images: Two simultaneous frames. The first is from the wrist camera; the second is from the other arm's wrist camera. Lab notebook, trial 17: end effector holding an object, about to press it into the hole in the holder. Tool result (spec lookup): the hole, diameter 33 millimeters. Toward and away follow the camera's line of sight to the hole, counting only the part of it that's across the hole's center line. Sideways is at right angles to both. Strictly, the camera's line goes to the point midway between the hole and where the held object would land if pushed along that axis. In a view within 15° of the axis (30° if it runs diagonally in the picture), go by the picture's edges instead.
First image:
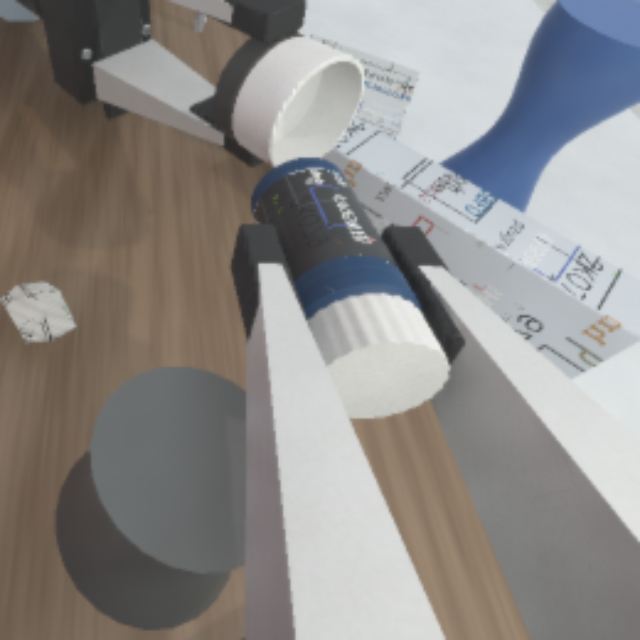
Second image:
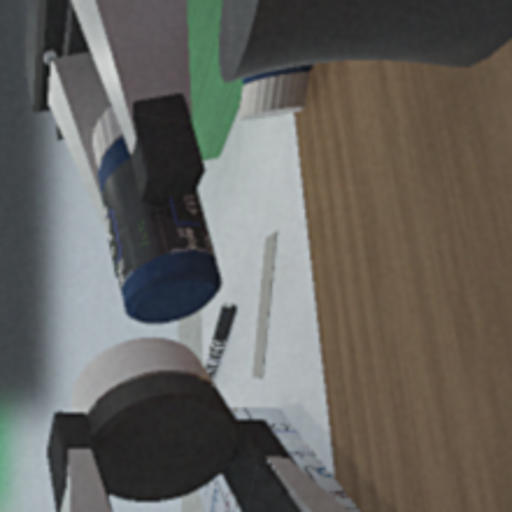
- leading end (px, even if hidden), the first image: (295, 193)
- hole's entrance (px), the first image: (318, 118)
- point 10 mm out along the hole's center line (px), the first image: (345, 133)
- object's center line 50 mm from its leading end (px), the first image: (354, 327)
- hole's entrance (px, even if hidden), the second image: (135, 393)
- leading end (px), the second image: (173, 304)
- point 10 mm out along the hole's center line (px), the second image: (127, 373)
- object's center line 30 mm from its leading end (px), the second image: (152, 215)
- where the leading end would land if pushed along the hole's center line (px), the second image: (189, 328)
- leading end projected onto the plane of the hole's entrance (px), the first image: (260, 169)

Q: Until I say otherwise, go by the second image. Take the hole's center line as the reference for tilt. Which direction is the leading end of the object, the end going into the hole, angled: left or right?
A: left

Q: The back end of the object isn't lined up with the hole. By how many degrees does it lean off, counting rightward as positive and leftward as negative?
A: +13°

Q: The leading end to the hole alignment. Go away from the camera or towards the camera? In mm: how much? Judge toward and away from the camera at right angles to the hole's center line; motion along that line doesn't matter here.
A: away, 11 mm

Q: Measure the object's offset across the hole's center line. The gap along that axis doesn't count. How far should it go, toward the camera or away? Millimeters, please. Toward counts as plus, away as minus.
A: -11 mm

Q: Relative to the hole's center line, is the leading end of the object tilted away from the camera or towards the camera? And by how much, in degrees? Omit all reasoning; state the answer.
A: away, 30°

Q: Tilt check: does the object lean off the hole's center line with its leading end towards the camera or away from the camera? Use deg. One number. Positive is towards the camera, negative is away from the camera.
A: -30
